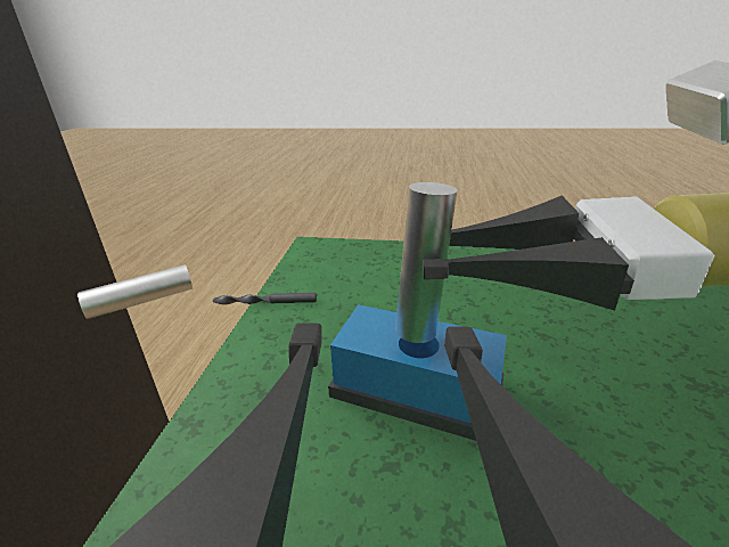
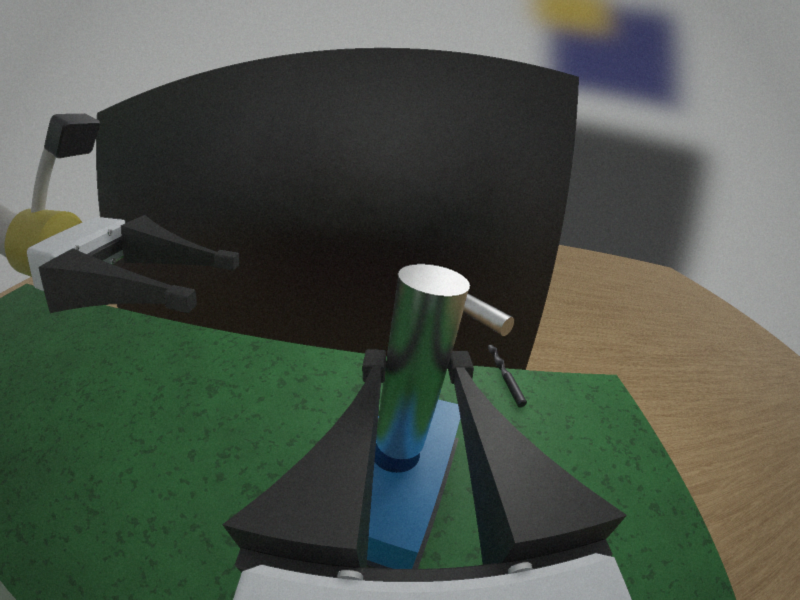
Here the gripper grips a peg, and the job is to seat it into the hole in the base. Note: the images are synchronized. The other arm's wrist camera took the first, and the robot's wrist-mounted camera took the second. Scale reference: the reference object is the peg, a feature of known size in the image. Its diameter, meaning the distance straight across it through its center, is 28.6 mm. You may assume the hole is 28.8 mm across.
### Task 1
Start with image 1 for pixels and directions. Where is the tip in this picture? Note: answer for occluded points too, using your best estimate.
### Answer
[415, 330]

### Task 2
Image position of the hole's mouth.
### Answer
[418, 344]

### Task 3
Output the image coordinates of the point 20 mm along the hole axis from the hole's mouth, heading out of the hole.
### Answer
[419, 321]

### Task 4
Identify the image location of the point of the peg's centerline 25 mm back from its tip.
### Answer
[419, 299]

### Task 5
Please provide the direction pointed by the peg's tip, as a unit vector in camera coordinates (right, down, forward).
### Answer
[-0.04, 0.90, 0.43]

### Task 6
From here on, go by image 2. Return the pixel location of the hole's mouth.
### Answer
[395, 453]

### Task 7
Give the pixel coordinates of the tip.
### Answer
[400, 439]

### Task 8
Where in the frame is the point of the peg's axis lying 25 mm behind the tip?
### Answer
[406, 411]

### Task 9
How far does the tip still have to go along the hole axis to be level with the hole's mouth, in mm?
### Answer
10.9 mm

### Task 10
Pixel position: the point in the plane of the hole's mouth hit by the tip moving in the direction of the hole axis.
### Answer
[398, 450]

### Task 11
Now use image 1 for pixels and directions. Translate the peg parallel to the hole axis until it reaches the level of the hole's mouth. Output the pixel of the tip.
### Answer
[415, 342]

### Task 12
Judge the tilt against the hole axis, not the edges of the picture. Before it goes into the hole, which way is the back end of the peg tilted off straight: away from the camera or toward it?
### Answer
The back end is tilted 4° away from the camera.

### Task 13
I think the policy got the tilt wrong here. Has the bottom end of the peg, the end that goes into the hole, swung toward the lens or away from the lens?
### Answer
toward

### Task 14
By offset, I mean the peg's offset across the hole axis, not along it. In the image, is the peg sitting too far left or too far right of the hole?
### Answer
Left

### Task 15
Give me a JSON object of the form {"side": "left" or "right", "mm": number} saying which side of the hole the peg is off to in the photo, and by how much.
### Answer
{"side": "left", "mm": 2.6}

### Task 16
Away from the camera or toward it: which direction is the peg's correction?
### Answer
Toward the camera.

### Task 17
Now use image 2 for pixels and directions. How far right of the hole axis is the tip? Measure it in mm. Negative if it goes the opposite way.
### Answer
1.5

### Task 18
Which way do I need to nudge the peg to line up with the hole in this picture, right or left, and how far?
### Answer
Left, 1.5 mm

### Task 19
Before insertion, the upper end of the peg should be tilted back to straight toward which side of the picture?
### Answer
Left

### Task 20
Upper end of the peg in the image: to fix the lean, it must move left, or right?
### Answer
left
